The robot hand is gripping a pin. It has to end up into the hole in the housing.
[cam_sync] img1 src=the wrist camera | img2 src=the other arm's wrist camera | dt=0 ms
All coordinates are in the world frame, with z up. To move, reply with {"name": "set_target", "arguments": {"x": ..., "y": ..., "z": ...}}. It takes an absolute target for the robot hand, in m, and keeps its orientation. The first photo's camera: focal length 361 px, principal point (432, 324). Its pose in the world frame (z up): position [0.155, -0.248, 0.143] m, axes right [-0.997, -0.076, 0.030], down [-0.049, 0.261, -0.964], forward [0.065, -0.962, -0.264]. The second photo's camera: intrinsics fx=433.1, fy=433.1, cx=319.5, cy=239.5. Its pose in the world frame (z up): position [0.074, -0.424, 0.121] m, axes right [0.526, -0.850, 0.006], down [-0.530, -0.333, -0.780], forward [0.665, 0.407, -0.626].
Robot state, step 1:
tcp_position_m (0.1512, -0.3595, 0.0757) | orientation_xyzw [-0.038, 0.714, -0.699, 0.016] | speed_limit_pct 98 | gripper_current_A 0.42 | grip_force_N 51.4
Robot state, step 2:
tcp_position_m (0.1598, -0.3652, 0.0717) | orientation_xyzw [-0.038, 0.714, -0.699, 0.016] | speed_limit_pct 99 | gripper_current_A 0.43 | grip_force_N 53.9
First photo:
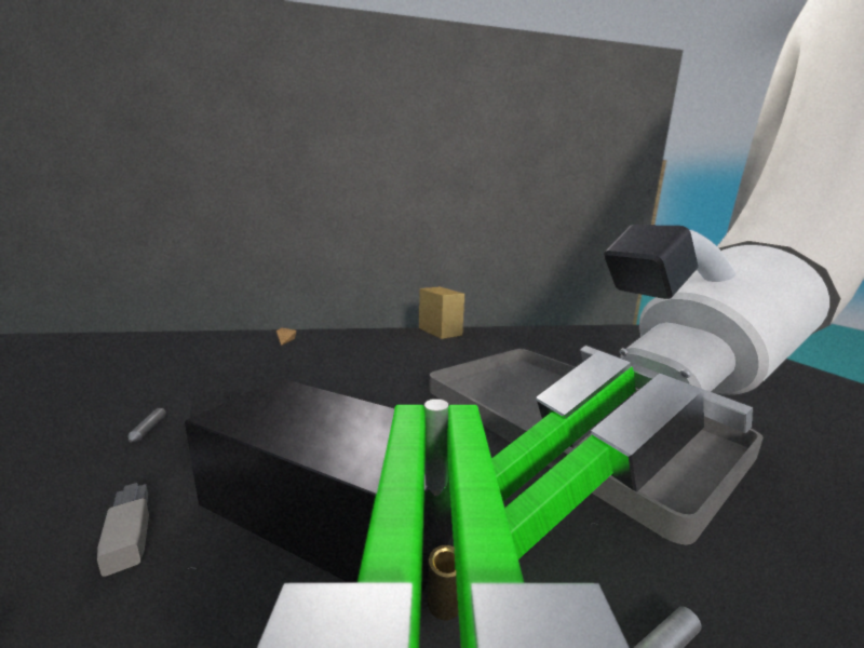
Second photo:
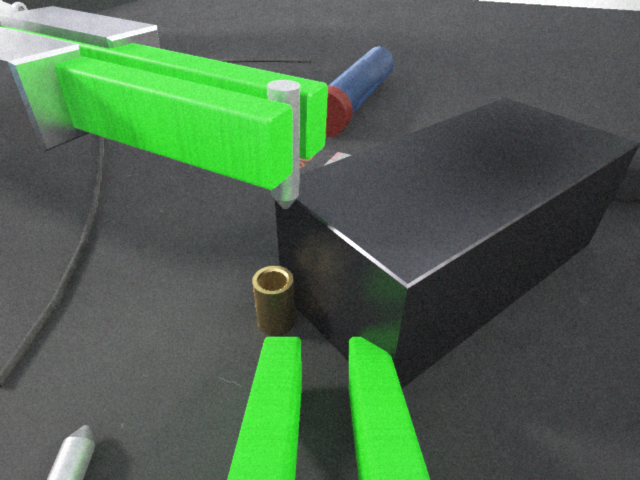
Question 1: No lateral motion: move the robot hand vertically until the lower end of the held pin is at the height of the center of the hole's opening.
{"name": "set_target", "arguments": {"x": 0.1598, "y": -0.3652, "z": 0.0448}}

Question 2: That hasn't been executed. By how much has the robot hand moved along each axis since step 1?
(0.0086, -0.0057, -0.0040)

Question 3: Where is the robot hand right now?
(0.1598, -0.3652, 0.0717)
